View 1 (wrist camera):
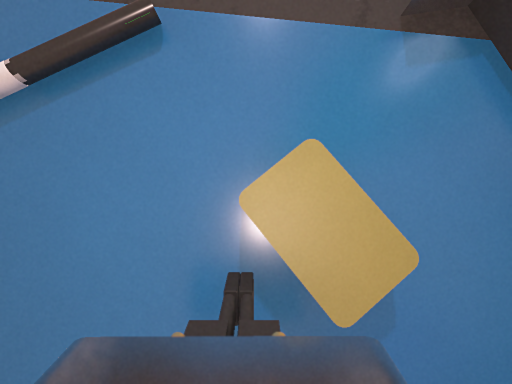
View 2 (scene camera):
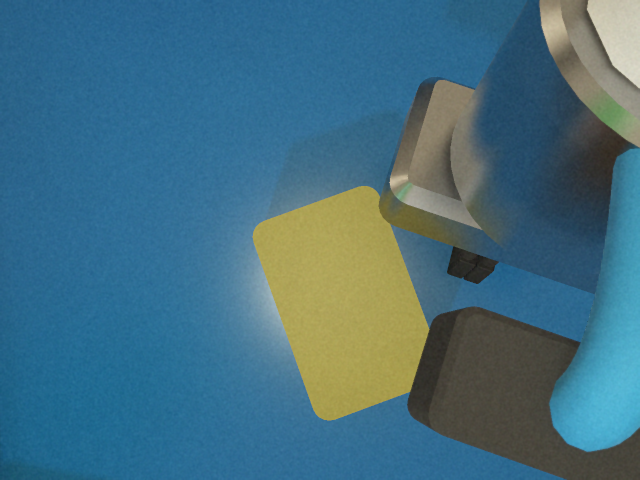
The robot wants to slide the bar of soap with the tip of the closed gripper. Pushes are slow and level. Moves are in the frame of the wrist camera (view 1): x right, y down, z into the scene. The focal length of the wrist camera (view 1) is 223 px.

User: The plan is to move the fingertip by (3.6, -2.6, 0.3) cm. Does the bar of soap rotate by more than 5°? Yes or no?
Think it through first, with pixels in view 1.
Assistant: The push goes from (240, 287) to (299, 242).
In view 1, it goes mostly right.
The center of mass is at (320, 227).
The push's line passes through the center of mass.
Pushing right, through the center of mass, slides it with almost no turn.
Answer: No

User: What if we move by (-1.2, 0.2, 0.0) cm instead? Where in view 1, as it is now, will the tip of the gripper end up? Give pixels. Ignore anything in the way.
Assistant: (220, 291)

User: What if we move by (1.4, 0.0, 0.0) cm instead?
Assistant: (264, 287)

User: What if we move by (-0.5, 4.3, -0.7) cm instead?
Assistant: (231, 368)

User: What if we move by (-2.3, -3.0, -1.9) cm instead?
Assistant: (194, 243)

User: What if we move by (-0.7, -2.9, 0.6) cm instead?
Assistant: (229, 236)
